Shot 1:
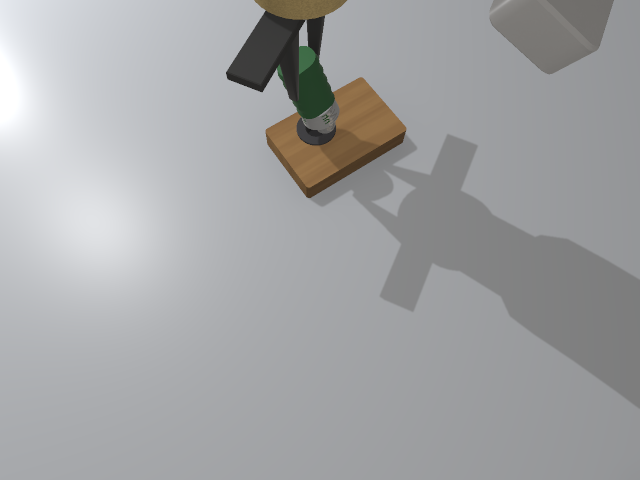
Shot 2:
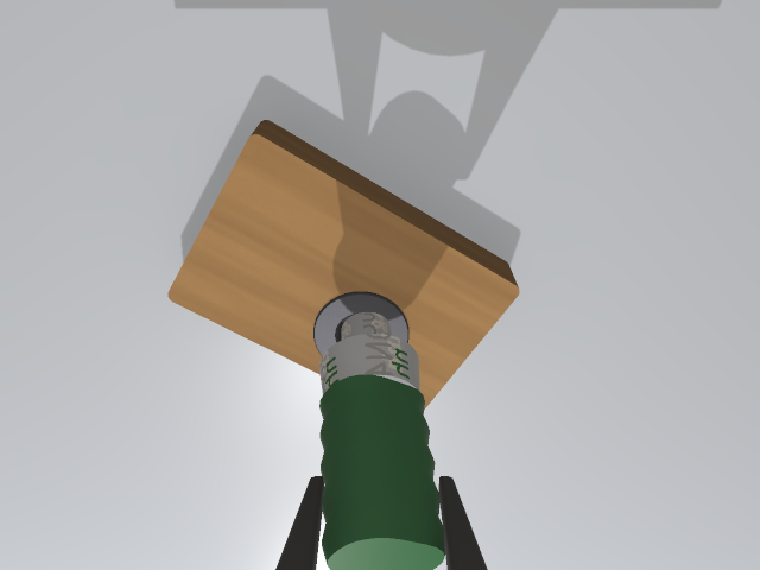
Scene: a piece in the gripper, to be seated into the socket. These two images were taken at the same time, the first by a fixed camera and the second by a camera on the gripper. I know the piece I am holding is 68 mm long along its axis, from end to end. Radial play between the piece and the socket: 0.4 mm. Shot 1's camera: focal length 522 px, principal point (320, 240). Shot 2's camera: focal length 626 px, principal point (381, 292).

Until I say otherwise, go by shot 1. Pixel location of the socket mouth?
(316, 127)

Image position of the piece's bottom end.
(326, 125)

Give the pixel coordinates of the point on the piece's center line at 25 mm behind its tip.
(316, 104)

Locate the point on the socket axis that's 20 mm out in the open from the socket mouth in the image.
(316, 111)

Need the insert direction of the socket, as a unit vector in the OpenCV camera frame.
[-0.01, 0.38, 0.93]

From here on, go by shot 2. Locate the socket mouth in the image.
(361, 335)

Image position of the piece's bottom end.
(366, 328)

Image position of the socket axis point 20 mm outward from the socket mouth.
(359, 372)

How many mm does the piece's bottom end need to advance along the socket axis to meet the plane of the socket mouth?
10.4 mm

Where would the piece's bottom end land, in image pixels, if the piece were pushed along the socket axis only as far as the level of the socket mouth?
(366, 310)

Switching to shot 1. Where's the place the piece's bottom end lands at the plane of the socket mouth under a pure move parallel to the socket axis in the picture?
(326, 133)

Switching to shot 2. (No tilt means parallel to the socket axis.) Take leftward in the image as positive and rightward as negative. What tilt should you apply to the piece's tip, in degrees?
-6°

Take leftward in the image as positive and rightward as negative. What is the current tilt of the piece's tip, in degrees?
6°

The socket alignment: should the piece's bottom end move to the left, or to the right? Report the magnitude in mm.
1.4 mm left

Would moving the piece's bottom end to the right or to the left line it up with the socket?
Left

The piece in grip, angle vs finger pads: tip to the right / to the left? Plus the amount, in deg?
5° left

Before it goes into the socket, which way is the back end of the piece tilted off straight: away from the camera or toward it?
The back end is tilted 17° away from the camera.

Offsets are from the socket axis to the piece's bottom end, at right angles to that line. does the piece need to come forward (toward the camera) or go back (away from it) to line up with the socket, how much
back, 9.2 mm

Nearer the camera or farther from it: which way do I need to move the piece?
Farther from it.
